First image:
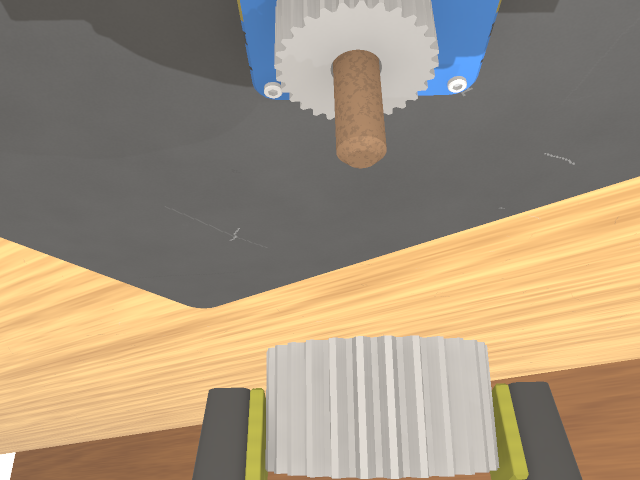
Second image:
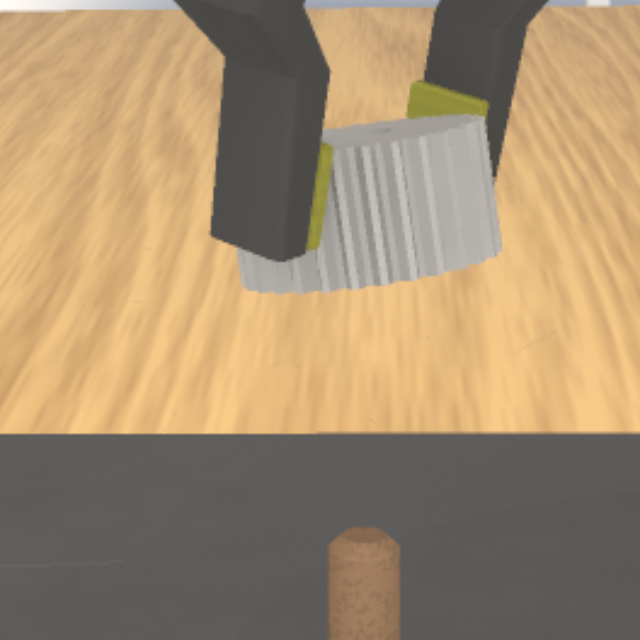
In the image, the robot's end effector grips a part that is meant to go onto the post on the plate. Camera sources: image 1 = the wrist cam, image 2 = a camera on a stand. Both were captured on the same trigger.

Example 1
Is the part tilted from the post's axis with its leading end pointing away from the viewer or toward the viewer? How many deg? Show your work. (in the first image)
If it were straight, the part would be seen about 74° from end-on
It's seen about 84° from end-on
Its back end leans 84 - 74 = 10° away from the viewer, so its leading end points toward the viewer
=> toward, 10°

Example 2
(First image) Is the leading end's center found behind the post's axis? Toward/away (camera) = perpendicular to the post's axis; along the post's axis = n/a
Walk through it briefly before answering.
The first image: leading end at [375, 350], post at [362, 159]
The second image: leading end at [371, 266], post at [364, 534]
Let g be the gap along the axis, d the offset away from the first image's camera, and s the offset to the right in the first image
s ≈ 0.2 mm
In the first image it looks 31.2 mm out along the axis: 0.82 g + 0.57 d = 31.2
In the second image it looks 1.1 mm across the axis (right is positive): -0.88 d - 0.48 s = 1.1
Solving: g = 39.0 mm, d = -1.4 mm
=> no
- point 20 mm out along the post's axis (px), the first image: [367, 250]
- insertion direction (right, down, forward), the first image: [-0.02, -0.89, 0.46]
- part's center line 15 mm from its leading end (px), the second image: [355, 157]
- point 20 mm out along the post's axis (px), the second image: [363, 398]
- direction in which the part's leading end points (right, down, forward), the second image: [0.15, 0.98, 0.11]
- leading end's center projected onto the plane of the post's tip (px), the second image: [372, 537]
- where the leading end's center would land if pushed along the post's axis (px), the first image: [362, 155]
